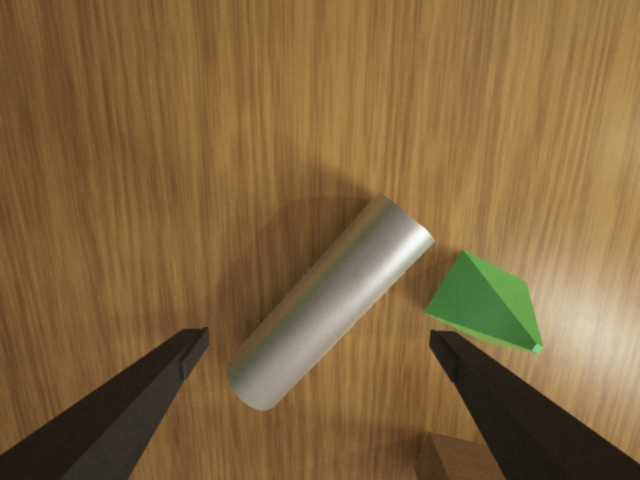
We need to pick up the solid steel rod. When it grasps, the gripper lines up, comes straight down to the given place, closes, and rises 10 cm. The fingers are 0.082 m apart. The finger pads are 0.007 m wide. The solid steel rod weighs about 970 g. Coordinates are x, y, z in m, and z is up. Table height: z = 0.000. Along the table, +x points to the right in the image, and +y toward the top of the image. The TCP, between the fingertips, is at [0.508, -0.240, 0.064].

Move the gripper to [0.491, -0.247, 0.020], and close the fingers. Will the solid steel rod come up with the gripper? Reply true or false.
false

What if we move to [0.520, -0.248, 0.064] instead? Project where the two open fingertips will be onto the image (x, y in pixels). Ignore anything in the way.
[242, 352] and [459, 354]

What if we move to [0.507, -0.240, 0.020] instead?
[238, 290] and [397, 291]
